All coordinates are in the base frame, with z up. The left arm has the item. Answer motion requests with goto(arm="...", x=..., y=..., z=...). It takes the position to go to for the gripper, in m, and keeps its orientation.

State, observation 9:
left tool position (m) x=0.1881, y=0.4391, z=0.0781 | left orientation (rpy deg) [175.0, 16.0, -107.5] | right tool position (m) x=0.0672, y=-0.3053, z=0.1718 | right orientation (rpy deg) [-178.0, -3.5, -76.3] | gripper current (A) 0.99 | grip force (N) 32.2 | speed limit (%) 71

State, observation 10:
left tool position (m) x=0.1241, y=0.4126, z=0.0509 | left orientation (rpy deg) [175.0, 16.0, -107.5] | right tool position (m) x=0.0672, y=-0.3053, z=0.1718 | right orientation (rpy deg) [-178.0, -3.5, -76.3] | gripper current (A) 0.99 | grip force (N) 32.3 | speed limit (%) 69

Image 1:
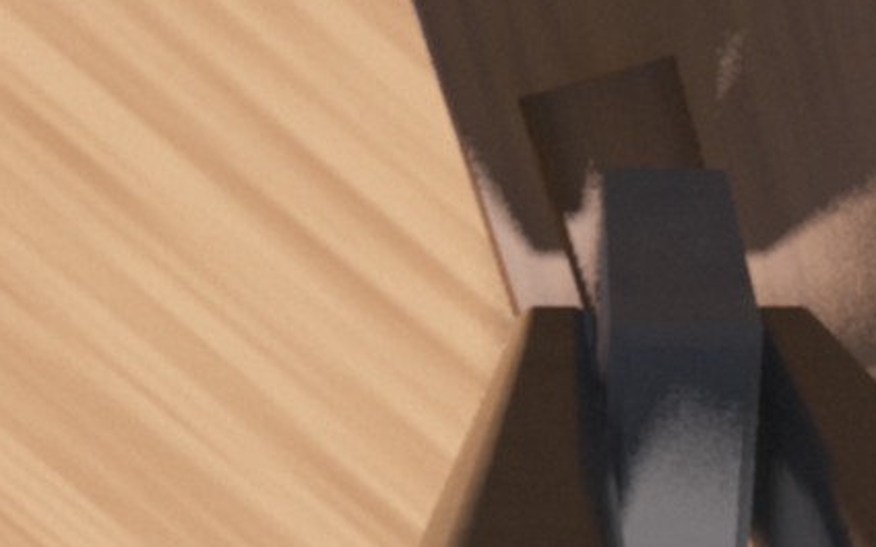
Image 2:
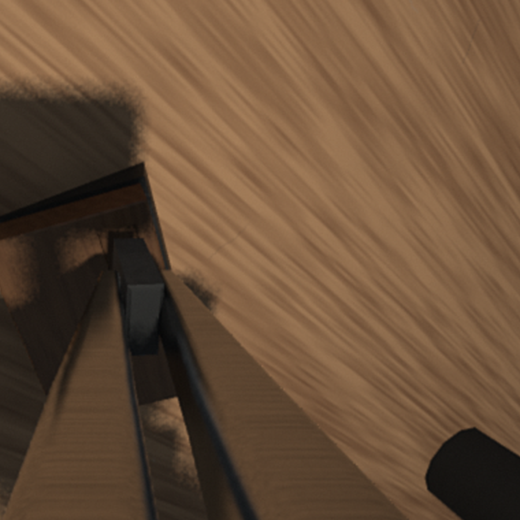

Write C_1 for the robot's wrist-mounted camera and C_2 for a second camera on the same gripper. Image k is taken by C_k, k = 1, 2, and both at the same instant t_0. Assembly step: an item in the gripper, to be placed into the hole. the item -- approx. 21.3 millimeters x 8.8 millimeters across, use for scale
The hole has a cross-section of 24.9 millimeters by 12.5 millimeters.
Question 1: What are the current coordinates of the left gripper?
x=0.1241, y=0.4126, z=0.0509
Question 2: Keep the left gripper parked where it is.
goto(arm="left", x=0.1241, y=0.4126, z=0.0509)
